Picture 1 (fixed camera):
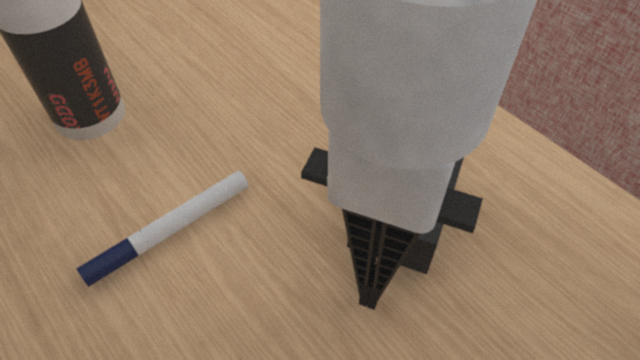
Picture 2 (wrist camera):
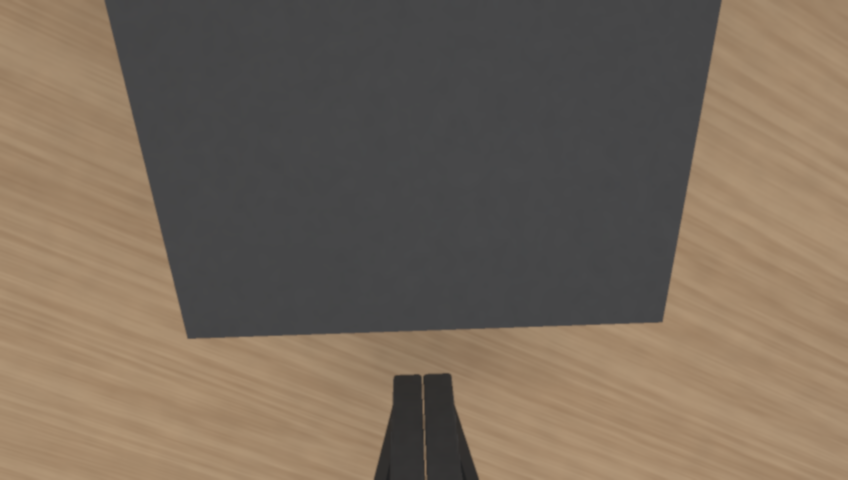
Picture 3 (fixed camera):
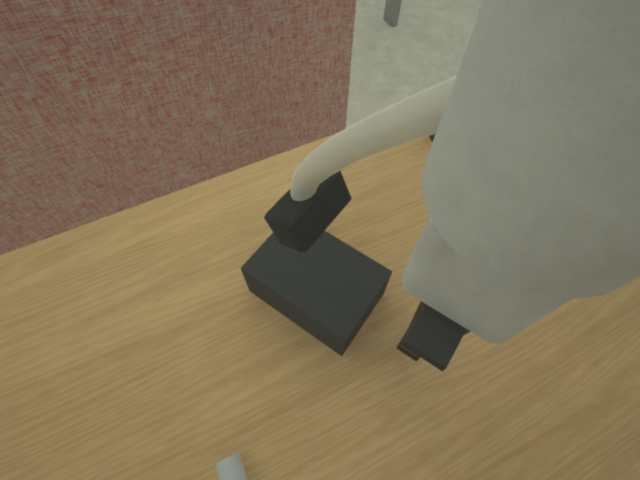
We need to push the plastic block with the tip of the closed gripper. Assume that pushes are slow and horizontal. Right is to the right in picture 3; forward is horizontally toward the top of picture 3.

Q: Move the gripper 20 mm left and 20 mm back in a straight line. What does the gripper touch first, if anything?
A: Nothing
